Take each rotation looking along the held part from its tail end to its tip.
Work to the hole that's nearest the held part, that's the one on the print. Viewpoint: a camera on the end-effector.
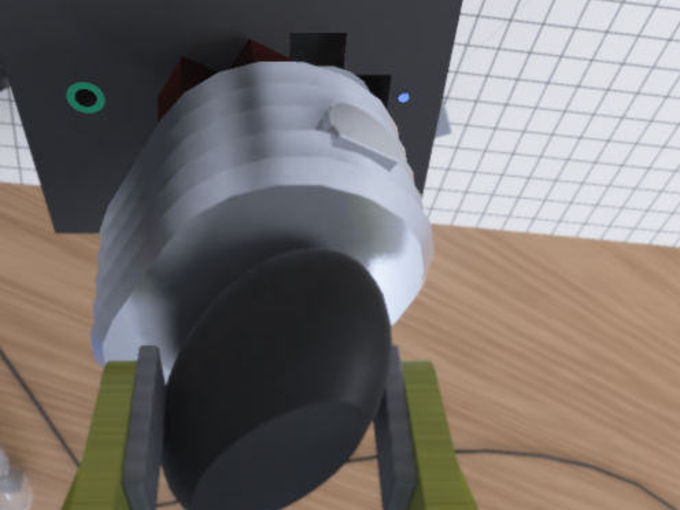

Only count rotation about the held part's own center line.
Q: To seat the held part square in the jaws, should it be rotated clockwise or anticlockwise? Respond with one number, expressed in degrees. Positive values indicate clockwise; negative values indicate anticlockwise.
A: -32
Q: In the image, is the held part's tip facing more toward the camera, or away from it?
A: Away
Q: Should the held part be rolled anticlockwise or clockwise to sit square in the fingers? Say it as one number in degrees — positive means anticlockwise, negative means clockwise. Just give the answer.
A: 32
